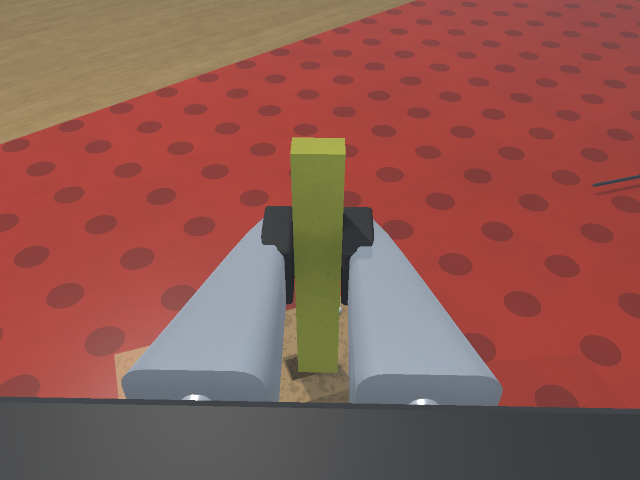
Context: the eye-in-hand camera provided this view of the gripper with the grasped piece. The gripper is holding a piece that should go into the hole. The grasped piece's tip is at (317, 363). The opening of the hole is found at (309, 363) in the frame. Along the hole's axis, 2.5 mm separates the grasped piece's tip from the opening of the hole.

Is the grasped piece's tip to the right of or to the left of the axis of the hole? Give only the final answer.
Right

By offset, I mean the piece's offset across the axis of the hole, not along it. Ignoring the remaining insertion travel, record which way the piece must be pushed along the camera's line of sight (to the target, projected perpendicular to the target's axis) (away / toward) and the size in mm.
Away, 2 mm

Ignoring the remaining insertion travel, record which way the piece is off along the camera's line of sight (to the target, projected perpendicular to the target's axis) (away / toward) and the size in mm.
Toward, 2 mm

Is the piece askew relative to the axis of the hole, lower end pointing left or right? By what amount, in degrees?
0 deg

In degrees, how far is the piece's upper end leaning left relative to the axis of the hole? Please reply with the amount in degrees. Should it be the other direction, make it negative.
0

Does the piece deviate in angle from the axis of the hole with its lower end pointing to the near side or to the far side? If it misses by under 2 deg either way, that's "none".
none

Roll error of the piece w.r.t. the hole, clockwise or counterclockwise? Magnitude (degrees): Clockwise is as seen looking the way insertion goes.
Clockwise, 21 deg

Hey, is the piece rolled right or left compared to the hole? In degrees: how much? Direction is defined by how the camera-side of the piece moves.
Left, 21 deg

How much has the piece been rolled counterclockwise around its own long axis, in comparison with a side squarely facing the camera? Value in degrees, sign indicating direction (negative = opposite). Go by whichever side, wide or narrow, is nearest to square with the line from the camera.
-1
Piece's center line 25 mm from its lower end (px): (318, 305)
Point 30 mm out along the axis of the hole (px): (308, 292)
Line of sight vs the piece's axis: 37 deg
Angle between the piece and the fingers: 90 deg
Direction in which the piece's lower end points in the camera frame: [0.00, 0.76, 0.65]
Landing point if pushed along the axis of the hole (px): (317, 368)
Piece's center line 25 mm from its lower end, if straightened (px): (318, 304)
